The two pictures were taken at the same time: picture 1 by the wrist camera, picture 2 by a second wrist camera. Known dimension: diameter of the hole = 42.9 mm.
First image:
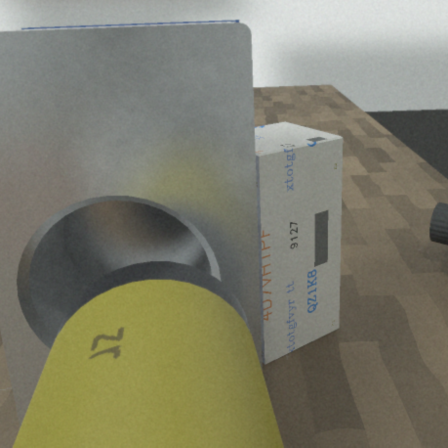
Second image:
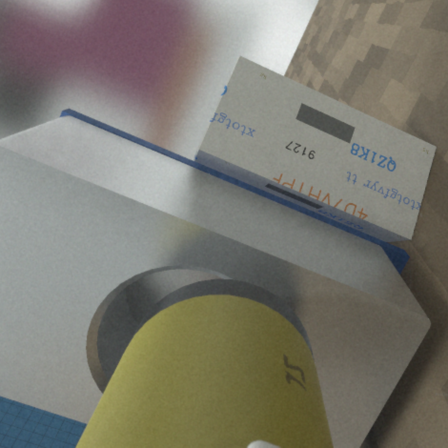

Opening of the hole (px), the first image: [120, 289]
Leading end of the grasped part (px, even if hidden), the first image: [156, 344]
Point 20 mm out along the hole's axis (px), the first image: [102, 346]
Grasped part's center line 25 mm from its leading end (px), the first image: [152, 434]
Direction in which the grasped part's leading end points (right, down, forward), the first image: [-0.15, -0.21, 0.97]
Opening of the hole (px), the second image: [182, 351]
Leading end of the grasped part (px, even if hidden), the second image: [222, 361]
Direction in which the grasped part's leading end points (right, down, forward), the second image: [-0.04, -0.14, 0.99]
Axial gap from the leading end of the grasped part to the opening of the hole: 10 mm
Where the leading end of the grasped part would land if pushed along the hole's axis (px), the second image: [224, 333]
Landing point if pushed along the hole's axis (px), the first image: [161, 315]
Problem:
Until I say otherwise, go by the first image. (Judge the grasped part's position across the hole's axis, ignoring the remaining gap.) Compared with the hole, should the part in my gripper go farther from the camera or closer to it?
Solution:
It should go closer to the camera.
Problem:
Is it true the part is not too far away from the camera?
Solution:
No
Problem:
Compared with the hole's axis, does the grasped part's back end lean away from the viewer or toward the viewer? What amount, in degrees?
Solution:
Toward, 4.2 deg
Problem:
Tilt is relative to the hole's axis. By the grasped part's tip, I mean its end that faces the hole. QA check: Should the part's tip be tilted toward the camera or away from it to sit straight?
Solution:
The tip should be tilted 4.2° toward the camera.
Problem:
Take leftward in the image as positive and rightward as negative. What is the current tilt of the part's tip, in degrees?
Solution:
3.6°
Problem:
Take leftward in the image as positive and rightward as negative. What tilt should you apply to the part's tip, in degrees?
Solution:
-3.6°
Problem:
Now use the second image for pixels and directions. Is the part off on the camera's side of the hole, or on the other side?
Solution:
the camera's side
